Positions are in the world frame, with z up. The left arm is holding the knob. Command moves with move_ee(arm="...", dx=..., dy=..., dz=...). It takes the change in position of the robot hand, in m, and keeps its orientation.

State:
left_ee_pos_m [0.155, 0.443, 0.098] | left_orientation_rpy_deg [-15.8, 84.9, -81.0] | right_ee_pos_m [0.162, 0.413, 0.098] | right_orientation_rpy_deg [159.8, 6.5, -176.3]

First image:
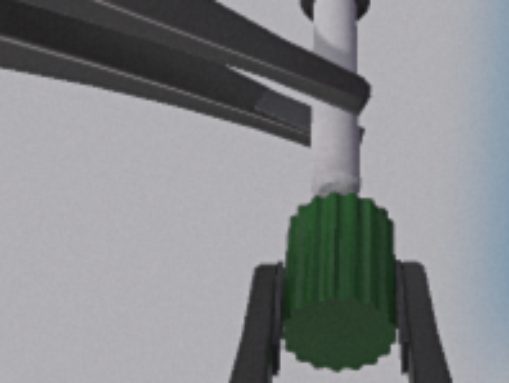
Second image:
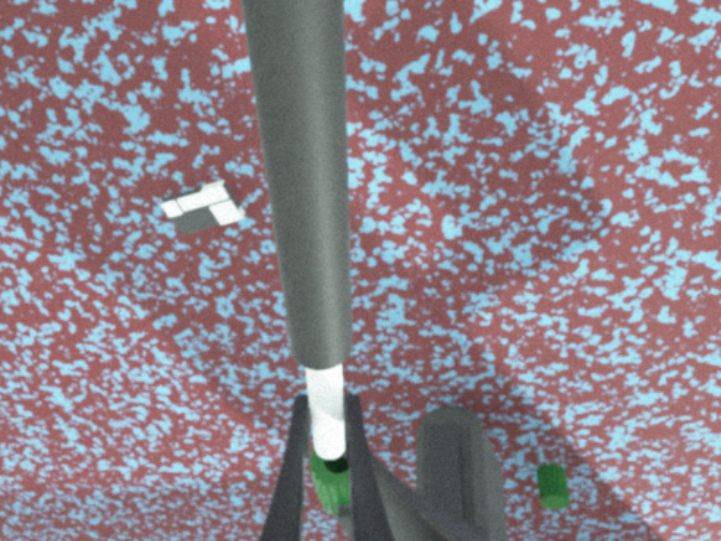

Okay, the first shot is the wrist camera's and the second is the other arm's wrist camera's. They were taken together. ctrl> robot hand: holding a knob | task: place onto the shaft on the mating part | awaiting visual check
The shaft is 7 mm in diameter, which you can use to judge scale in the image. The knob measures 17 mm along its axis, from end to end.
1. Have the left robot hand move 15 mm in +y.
move_ee(arm="left", dx=0.000, dy=0.015, dz=0.000)
